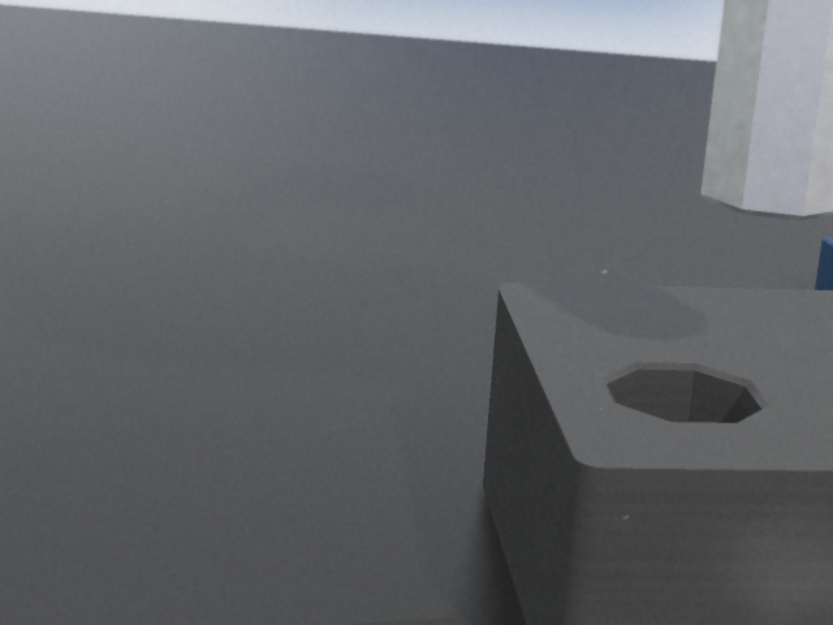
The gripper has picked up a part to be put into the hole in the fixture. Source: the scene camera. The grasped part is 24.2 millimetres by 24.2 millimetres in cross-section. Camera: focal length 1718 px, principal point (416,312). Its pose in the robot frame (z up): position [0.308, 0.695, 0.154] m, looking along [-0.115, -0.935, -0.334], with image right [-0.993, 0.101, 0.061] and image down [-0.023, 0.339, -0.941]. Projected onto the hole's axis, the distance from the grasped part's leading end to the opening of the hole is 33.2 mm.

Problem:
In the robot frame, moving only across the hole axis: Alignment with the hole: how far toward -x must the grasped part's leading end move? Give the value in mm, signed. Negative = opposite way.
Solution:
-13.2
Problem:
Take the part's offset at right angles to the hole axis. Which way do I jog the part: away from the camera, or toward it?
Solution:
toward
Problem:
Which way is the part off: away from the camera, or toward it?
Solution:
away
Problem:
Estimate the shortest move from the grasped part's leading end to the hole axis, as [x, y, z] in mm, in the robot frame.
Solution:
[13.2, 6.0, 0.0]
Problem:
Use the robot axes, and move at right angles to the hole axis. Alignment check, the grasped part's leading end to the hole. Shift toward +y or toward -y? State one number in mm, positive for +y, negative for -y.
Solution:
6.0
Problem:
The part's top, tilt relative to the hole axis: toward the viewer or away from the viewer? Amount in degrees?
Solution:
0°
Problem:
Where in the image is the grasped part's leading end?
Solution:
(772,200)
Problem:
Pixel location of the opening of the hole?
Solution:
(684,391)
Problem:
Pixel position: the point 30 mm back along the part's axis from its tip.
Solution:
(795,26)
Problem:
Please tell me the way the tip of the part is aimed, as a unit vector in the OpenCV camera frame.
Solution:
[-0.06, 0.94, 0.33]
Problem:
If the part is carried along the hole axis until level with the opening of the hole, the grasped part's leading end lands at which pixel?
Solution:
(747,379)
